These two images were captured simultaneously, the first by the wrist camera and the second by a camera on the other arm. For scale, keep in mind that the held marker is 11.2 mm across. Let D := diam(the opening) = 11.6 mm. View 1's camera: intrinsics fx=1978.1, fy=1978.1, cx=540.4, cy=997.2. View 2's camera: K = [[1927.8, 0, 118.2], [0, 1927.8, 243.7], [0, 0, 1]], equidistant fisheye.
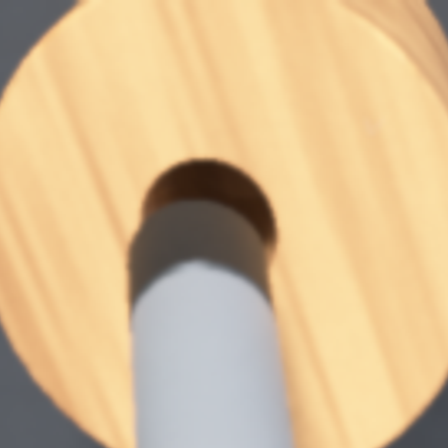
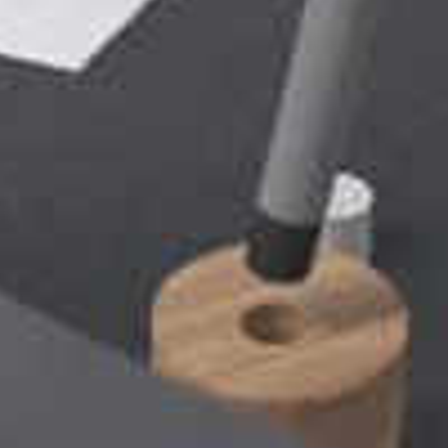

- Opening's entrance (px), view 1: [208, 230]
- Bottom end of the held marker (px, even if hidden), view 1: [197, 261]
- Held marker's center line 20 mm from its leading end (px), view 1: [210, 398]
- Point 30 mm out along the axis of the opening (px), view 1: [171, 329]
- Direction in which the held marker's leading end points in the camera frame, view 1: [-0.16, -0.74, 0.65]
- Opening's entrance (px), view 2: [274, 323]
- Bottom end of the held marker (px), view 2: [275, 271]
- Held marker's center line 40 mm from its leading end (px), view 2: [334, 42]
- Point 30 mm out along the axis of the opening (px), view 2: [277, 171]
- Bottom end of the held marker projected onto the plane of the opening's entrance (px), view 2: [274, 323]
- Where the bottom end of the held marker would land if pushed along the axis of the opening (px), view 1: [208, 230]
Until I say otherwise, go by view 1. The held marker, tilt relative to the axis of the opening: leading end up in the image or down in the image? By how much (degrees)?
Up, 14.5 degrees
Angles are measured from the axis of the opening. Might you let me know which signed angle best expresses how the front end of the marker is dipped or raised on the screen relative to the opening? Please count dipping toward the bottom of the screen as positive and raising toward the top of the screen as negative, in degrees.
-14.5°
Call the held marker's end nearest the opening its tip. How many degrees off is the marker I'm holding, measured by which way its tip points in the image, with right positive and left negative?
-6.6°
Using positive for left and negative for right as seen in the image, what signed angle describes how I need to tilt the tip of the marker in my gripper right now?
-6.6°
